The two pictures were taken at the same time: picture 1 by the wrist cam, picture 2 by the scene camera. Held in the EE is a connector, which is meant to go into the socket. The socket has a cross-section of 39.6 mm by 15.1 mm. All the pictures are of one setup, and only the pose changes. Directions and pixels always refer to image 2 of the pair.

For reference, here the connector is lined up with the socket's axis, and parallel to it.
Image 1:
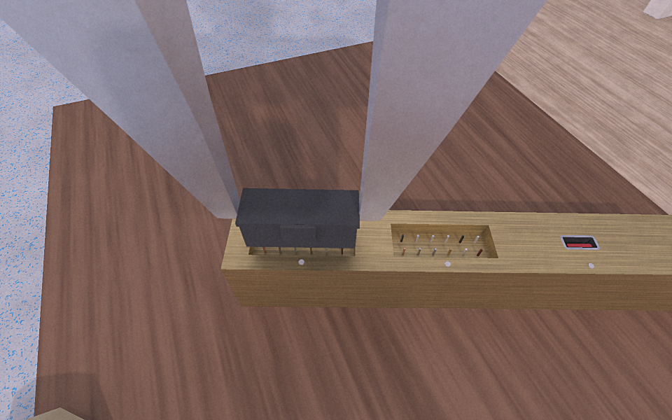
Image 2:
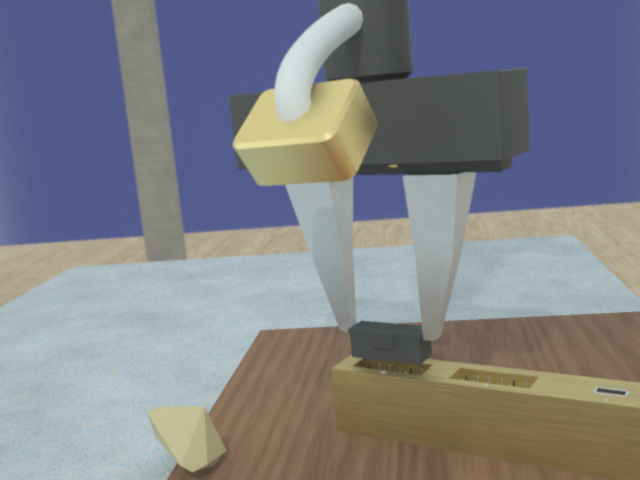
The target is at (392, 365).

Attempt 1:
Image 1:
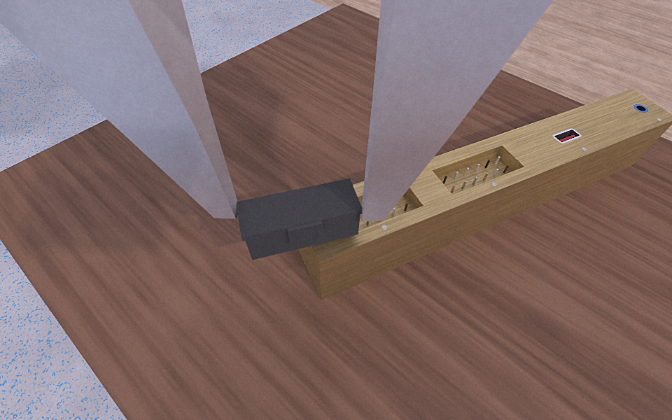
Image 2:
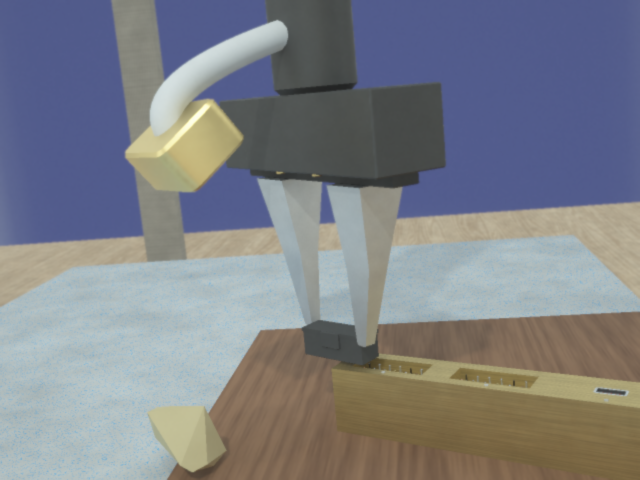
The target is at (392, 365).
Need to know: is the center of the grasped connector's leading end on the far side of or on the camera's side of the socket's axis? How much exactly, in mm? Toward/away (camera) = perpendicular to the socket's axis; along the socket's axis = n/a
14.3 mm to the far side
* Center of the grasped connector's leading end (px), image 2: (341, 355)

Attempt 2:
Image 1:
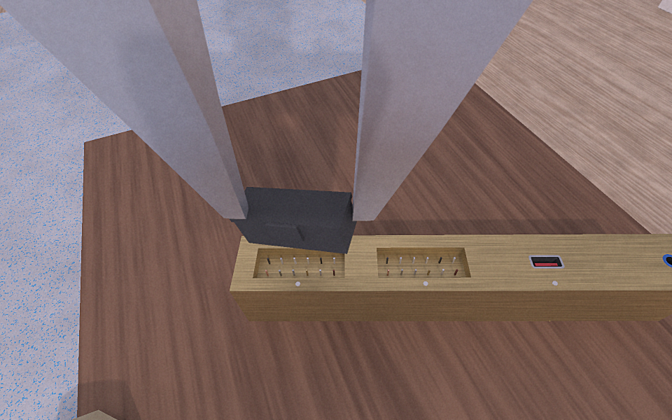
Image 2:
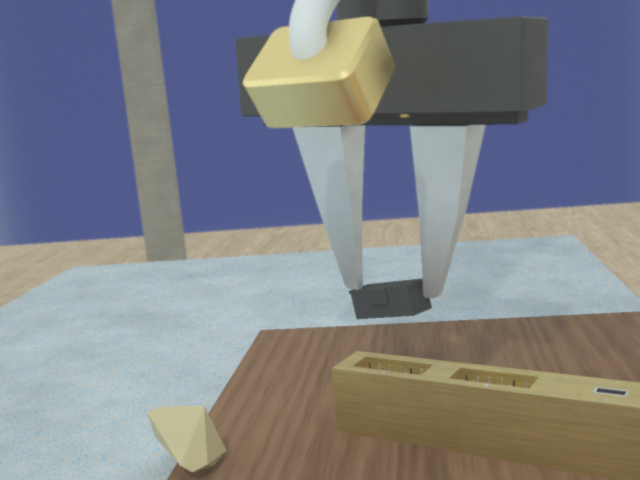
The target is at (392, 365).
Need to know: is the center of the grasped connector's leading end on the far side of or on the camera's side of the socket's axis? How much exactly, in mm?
5.3 mm to the camera's side
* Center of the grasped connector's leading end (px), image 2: (393, 314)

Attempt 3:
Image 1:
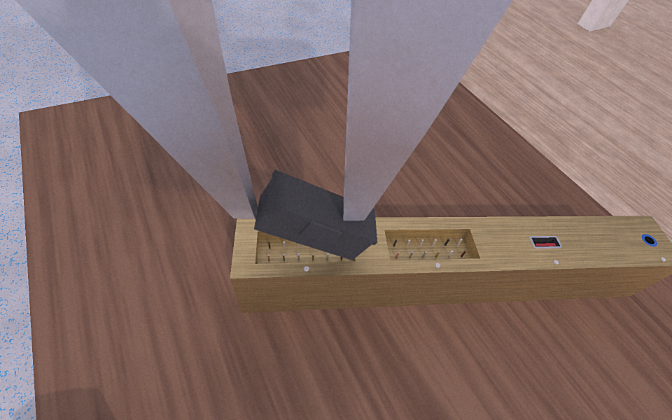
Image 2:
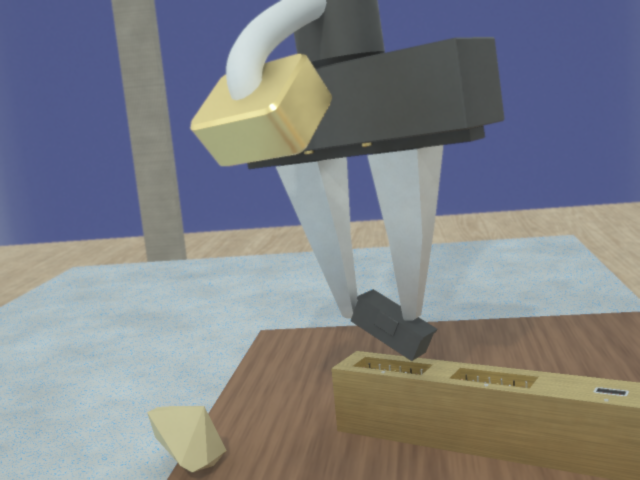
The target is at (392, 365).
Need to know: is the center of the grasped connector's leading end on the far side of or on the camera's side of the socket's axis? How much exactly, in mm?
2.4 mm to the camera's side
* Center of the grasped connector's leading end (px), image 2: (387, 337)

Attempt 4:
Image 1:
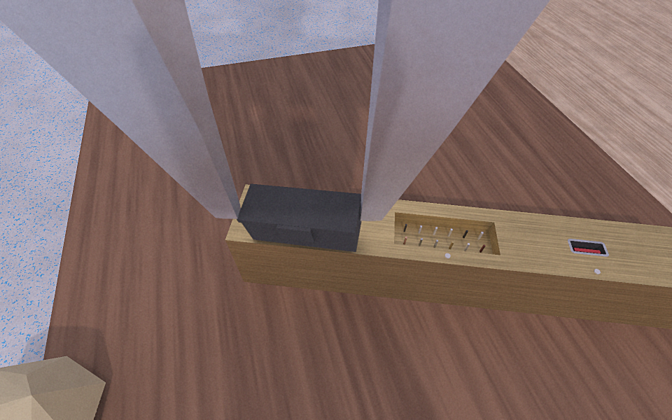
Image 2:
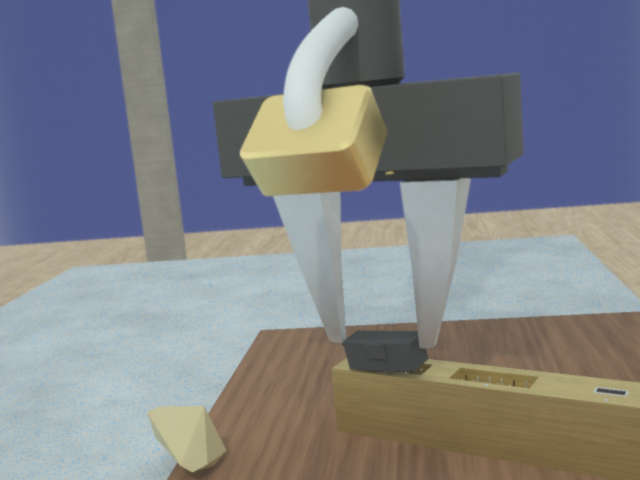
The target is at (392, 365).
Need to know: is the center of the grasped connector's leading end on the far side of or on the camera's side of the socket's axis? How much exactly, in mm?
6.7 mm to the camera's side
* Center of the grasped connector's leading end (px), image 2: (388, 364)
